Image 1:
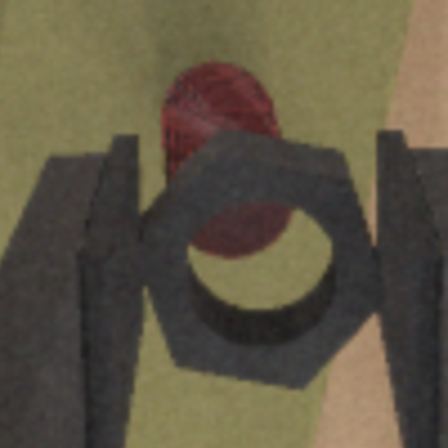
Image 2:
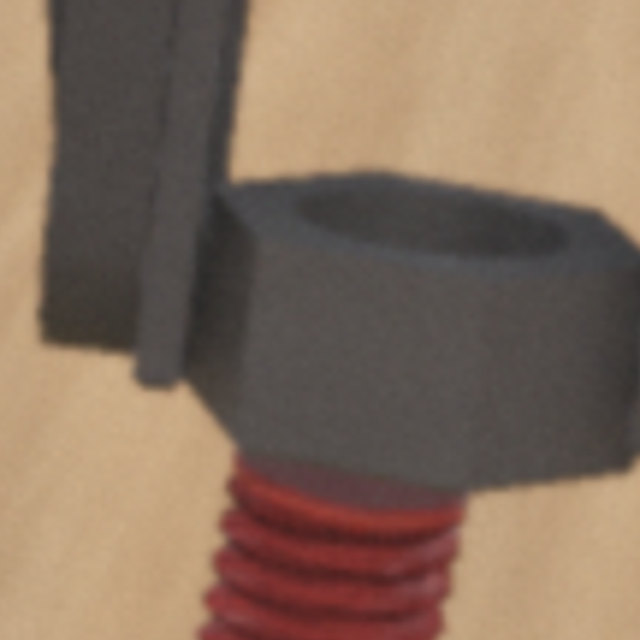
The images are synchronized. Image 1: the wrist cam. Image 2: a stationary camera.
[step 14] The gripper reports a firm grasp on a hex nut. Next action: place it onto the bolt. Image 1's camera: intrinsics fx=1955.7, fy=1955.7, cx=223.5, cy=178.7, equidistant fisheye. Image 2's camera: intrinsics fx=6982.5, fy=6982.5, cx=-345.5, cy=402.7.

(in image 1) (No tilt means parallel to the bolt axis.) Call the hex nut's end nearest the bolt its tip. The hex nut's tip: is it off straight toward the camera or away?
Away, by 4°.
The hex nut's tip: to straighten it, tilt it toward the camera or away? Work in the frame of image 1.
Toward, by 4°.
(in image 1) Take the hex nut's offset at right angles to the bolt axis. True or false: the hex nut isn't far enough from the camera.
False
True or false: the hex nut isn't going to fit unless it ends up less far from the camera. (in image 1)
True
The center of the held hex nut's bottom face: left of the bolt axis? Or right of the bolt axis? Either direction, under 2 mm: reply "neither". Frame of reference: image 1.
neither
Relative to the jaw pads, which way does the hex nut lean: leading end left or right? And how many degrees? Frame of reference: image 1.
0°
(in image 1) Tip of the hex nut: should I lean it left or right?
Left.
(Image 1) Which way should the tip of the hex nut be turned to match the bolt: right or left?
Left
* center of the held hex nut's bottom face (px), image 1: (259, 240)
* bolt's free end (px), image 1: (232, 200)
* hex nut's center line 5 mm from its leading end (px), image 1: (260, 260)
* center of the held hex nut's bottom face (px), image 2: (405, 433)
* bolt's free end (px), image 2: (352, 469)
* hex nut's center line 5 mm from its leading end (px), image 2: (422, 310)
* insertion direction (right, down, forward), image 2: [-0.15, 0.94, 0.31]
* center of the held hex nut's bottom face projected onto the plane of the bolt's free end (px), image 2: (393, 496)
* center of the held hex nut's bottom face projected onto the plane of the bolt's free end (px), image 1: (257, 228)
